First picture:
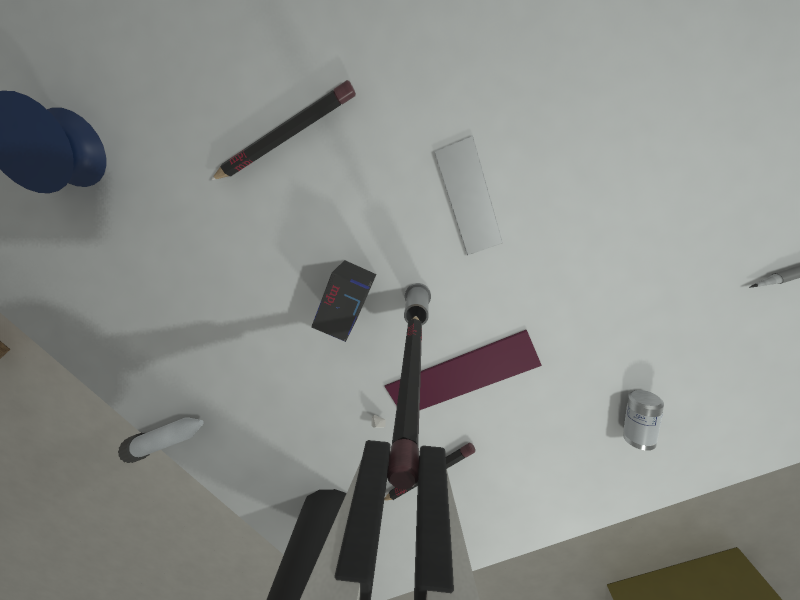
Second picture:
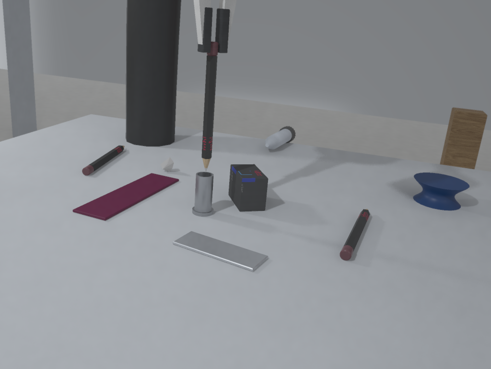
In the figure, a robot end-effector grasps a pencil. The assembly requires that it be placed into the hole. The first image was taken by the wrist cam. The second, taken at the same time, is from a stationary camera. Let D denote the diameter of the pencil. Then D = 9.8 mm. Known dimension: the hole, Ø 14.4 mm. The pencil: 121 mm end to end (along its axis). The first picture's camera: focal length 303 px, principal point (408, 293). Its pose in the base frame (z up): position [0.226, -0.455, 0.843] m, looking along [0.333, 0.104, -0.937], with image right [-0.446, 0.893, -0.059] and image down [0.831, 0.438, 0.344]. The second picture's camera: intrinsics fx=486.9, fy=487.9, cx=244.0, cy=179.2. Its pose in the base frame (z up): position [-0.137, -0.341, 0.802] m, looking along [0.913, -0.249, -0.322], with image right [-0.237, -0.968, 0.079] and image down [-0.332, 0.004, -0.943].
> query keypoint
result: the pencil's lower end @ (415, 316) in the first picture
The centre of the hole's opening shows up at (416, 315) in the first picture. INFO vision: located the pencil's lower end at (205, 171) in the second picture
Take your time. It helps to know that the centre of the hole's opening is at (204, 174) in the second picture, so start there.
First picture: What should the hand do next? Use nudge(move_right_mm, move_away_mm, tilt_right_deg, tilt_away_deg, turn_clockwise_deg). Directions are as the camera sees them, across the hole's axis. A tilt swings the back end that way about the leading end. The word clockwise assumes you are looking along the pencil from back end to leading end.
nudge(0.2, 1.0, 0, 0, 0)
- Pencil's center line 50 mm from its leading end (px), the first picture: (412, 355)
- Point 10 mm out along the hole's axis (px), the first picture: (415, 321)
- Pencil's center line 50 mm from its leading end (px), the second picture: (208, 120)
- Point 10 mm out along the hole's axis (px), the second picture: (205, 164)
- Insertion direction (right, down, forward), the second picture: [-0.08, 0.94, 0.32]
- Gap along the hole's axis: 3.8 mm
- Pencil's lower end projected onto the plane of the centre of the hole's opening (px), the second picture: (205, 174)
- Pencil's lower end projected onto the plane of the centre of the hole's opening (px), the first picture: (416, 314)
